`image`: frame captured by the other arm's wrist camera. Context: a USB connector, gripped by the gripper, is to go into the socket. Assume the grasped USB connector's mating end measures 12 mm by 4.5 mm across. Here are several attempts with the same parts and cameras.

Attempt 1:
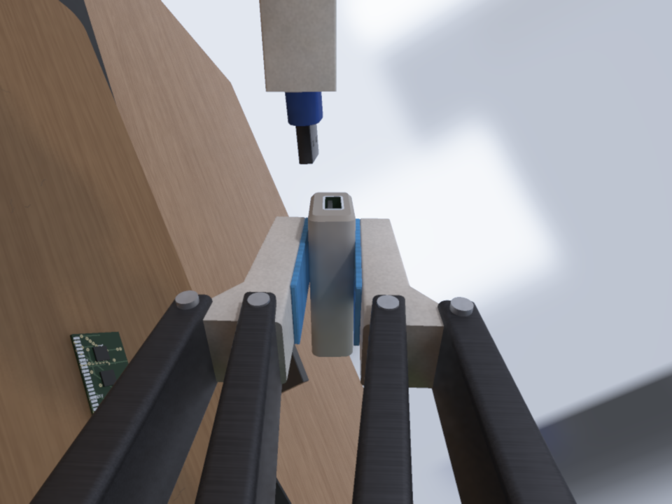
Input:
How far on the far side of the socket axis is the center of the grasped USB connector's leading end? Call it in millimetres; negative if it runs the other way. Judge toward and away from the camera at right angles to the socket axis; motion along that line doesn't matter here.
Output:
+20

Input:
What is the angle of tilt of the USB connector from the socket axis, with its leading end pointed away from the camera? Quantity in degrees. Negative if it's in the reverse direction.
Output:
+4

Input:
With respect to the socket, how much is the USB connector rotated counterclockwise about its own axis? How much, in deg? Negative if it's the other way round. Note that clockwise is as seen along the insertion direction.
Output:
-8

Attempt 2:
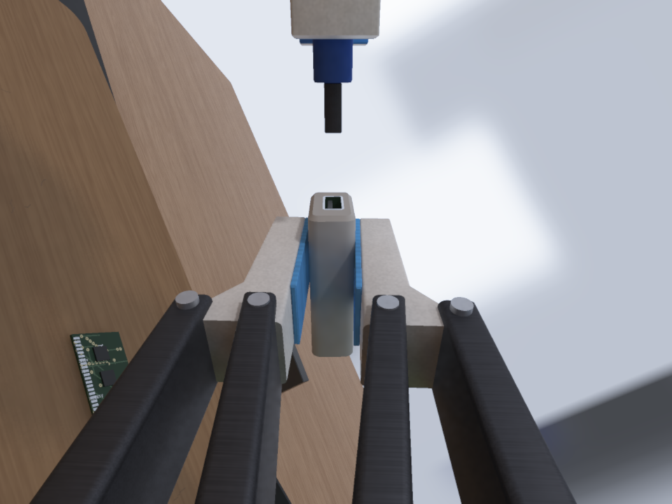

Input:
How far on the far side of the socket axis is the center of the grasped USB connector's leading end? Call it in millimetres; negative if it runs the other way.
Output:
0

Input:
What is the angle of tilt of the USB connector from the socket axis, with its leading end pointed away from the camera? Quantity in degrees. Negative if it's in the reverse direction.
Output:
0

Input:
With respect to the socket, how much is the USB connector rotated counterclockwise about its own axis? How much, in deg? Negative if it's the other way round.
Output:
0

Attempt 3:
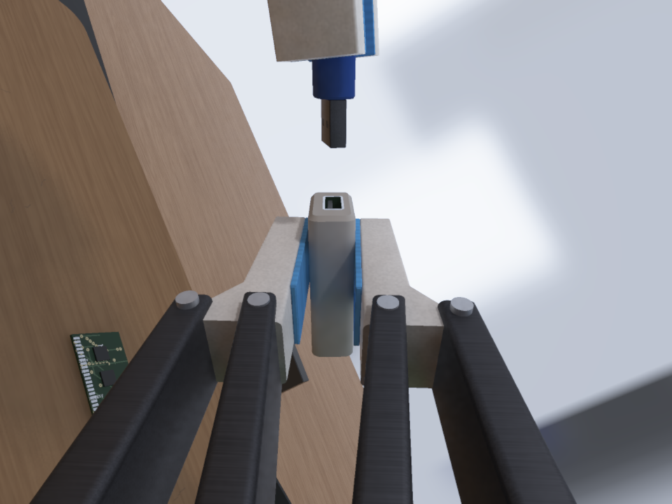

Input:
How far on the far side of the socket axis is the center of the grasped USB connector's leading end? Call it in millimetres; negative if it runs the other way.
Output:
0

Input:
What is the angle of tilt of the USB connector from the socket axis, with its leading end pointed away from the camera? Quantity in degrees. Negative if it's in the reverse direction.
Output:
0

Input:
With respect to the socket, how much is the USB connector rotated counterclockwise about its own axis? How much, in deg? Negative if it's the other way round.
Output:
+12
